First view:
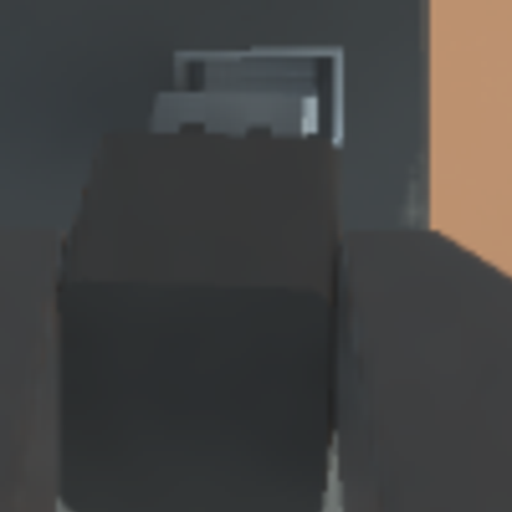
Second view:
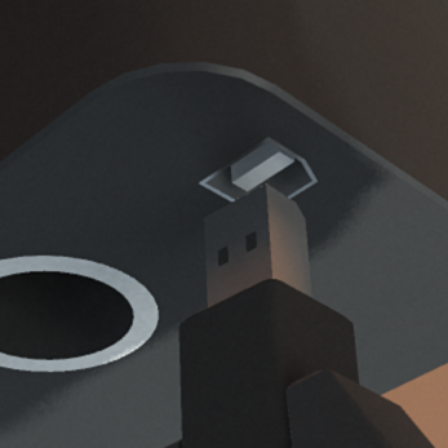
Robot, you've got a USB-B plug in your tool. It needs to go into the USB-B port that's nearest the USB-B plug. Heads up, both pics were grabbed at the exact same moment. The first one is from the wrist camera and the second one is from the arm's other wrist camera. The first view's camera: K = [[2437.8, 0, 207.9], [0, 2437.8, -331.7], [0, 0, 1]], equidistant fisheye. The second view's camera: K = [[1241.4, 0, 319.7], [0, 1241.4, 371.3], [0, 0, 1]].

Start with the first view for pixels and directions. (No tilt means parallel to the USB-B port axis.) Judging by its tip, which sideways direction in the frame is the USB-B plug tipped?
Right

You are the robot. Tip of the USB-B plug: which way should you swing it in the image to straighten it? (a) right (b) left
b

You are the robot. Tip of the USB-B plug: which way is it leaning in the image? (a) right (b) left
a

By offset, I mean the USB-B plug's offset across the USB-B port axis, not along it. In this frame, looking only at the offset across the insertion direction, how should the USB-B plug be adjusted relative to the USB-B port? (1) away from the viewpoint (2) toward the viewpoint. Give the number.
2

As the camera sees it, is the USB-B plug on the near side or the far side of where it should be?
the far side

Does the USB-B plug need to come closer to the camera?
Yes.

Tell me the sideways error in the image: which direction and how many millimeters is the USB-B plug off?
Left, 2 mm

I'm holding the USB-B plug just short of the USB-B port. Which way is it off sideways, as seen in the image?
Left.

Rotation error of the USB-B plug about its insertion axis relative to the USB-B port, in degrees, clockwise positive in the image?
+2
